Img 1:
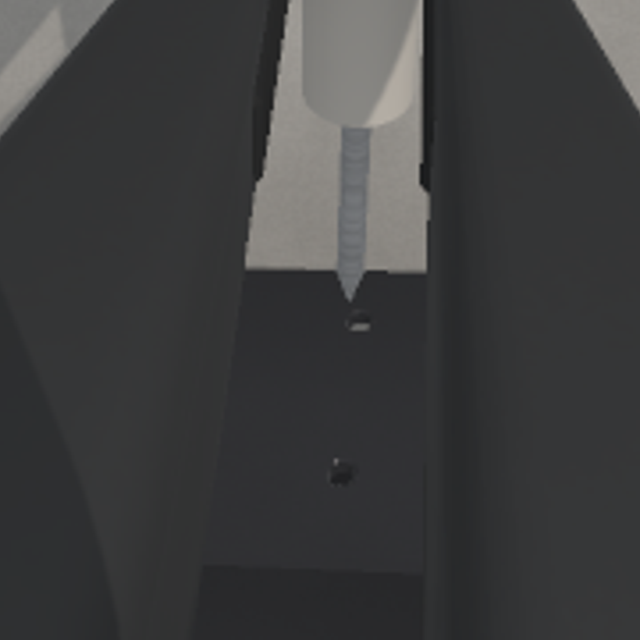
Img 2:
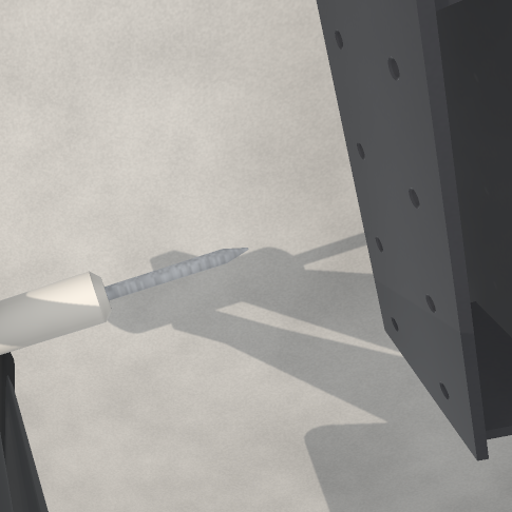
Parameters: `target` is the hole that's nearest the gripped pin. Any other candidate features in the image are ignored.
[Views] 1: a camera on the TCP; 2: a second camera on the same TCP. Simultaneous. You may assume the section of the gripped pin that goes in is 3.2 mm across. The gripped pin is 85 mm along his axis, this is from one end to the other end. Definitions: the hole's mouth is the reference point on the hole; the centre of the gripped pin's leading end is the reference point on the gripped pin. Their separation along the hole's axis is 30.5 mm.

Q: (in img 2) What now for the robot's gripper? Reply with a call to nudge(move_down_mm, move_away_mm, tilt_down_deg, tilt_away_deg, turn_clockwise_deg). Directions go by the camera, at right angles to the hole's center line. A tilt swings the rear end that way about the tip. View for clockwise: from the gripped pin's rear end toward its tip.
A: nudge(0.8, 4.1, 1, 9, 0)
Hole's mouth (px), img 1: (341, 472)
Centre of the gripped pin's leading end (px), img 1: (349, 298)
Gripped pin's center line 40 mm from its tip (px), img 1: (359, 28)
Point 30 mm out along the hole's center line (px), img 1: (327, 283)
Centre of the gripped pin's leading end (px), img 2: (248, 248)
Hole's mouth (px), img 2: (414, 198)
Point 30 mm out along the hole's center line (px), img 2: (250, 251)
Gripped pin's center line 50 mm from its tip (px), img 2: (19, 321)
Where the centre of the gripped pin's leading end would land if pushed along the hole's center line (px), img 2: (419, 191)
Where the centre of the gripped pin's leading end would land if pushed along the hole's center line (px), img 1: (362, 492)
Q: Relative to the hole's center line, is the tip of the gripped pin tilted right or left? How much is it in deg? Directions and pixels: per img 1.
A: Left, 4°
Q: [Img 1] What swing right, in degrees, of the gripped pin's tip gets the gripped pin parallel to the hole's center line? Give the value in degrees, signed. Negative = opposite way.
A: 4
